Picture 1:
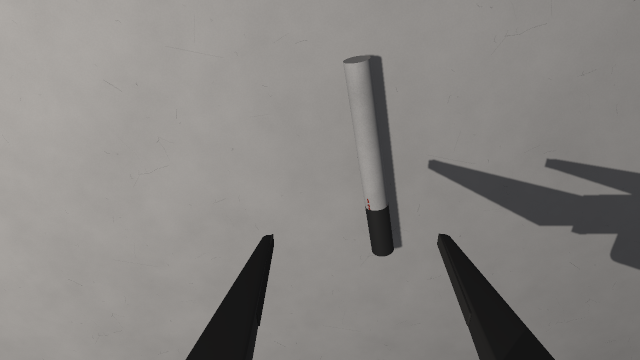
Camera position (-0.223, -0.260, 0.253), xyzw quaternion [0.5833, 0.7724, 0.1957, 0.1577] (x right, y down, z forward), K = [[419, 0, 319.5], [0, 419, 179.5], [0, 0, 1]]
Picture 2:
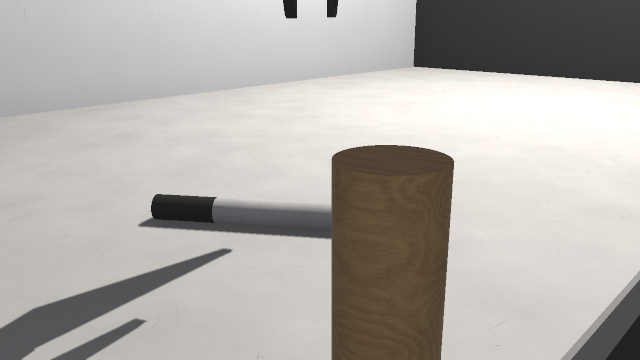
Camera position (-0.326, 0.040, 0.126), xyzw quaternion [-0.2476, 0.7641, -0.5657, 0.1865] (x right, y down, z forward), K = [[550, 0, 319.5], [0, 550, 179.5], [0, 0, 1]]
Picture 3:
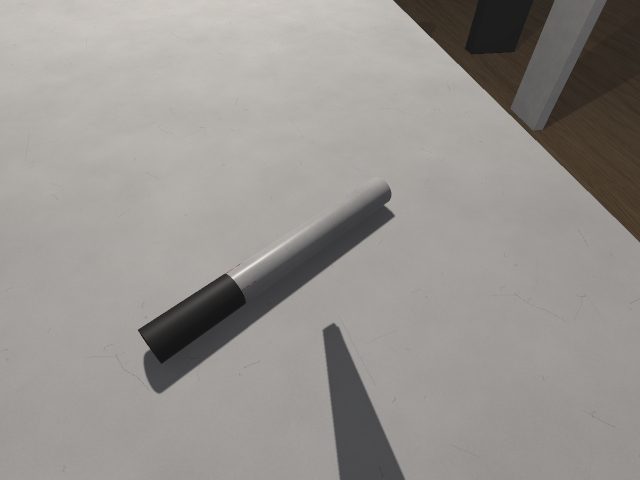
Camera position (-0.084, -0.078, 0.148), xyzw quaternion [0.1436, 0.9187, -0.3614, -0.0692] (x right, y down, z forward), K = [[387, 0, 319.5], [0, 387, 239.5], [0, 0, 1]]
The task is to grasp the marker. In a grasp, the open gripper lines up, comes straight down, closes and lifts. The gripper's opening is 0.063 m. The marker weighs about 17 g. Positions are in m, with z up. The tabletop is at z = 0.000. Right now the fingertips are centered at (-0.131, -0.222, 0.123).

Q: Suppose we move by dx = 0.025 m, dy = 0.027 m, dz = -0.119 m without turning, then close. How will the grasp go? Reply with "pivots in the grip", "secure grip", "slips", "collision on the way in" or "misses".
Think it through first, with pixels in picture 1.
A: Open fingertips: (325, 168) and (419, 168)
Their height above the table: 0.004 m
Way in: clear.
The fingers overlap it by 0.012 m from their tips.
Width at the pads: 0.016 m
Once gripped, the pads press on it about 10° from head-on.
Weight: about 17 g
Center of mass: (371, 166), 0.004 m horizontally from the middle of where it's gripped
The pads can hold that.
Answer: secure grip
